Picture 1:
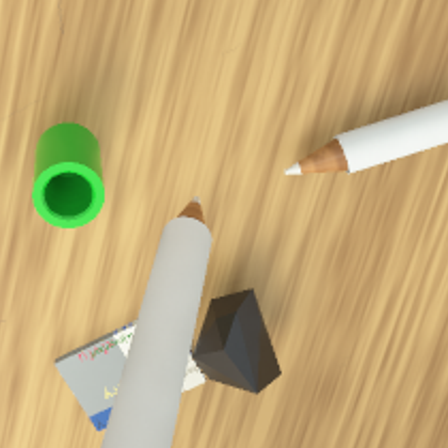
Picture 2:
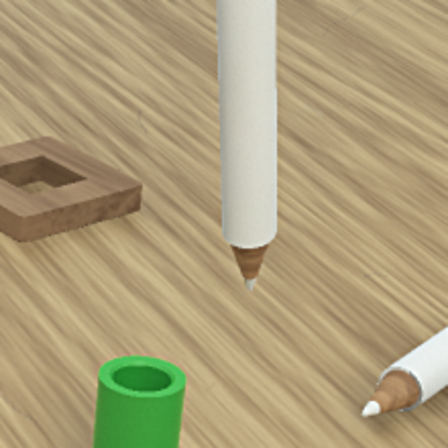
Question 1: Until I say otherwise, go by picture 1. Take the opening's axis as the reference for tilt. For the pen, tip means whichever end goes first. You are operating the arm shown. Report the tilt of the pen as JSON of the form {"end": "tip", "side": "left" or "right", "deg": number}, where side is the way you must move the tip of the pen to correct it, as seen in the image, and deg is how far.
{"end": "tip", "side": "left", "deg": 17}

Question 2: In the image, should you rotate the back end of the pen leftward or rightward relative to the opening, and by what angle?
Rightward, 17°

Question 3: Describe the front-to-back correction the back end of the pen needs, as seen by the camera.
Leaning toward the camera

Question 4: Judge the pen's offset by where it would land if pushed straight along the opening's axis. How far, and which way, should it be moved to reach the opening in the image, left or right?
26.0 mm left
